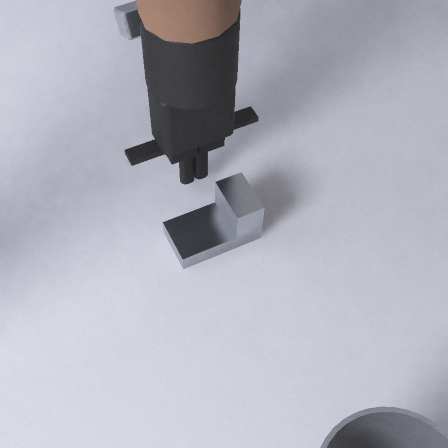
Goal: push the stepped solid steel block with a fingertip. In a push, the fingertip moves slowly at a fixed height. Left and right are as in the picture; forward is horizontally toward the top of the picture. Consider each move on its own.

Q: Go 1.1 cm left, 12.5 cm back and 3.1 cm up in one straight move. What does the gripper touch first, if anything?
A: Nothing

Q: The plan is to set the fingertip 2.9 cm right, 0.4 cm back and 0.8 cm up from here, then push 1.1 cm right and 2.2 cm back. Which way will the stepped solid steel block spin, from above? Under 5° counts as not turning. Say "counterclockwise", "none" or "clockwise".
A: clockwise

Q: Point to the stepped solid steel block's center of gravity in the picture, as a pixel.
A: (222, 220)

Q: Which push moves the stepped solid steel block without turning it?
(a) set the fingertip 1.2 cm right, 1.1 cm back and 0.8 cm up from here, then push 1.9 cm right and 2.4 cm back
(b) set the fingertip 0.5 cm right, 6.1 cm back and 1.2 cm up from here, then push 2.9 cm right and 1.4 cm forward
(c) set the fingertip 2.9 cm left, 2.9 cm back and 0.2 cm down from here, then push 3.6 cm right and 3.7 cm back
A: (b)

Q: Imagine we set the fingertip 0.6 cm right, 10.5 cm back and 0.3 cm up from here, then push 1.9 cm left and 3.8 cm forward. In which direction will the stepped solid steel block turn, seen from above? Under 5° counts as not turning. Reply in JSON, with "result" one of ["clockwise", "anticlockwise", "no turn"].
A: {"result": "clockwise"}

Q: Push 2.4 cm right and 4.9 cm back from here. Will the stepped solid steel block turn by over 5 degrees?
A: No.

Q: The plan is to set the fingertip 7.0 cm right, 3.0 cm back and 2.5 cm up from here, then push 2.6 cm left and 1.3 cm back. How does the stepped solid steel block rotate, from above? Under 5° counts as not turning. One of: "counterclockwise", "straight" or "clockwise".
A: straight

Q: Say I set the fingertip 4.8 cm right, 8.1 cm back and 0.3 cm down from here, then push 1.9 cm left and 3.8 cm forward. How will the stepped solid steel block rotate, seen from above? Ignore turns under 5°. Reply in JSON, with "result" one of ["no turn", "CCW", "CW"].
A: {"result": "CCW"}

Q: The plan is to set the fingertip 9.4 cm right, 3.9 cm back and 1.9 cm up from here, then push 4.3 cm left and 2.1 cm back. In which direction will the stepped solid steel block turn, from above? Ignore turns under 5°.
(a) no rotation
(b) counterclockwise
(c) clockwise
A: c

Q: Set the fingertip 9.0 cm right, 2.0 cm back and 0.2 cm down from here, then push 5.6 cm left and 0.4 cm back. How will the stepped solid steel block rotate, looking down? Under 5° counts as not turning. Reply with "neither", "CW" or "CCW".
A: CCW
